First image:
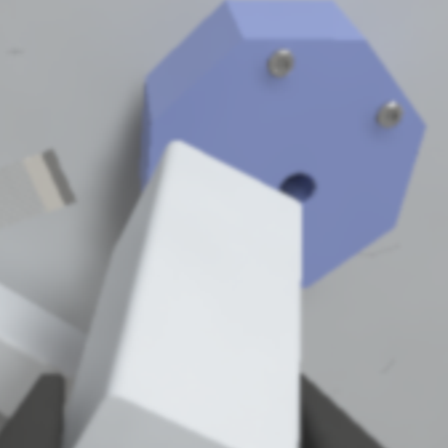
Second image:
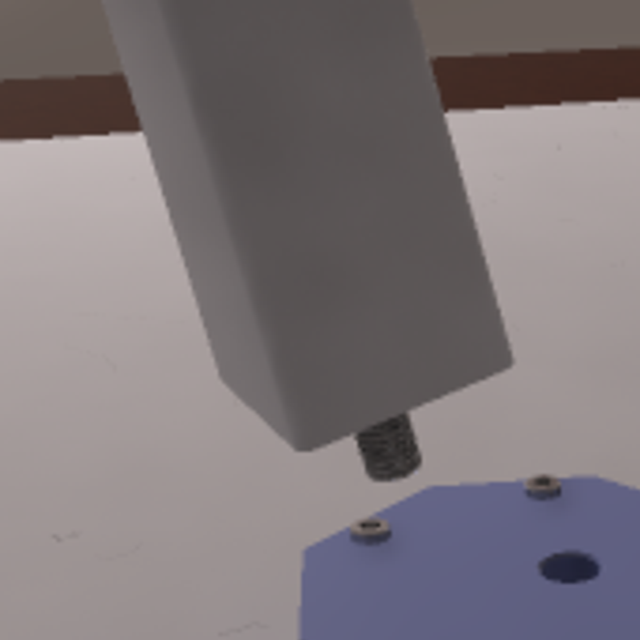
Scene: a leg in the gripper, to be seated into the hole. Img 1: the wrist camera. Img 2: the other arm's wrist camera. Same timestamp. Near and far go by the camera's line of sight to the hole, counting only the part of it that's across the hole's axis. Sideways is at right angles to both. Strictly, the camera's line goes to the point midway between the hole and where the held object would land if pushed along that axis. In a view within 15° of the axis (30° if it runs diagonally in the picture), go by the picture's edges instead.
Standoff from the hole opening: 24.7 mm
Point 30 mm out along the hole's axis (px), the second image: (566, 387)
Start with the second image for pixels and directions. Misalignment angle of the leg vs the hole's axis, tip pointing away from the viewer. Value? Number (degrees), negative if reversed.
5
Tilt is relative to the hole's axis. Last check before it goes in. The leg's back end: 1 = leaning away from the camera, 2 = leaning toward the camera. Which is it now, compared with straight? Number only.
2
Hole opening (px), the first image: (296, 190)
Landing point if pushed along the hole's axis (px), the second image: (406, 622)
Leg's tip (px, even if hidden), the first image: (207, 204)
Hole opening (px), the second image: (571, 567)
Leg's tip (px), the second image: (394, 467)
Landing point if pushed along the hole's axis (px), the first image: (197, 158)
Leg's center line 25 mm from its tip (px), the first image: (199, 254)
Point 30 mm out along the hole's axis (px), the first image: (322, 251)
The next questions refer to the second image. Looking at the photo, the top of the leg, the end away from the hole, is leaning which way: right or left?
left
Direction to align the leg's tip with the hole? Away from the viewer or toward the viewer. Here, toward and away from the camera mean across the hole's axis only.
Away
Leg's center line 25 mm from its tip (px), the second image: (346, 305)
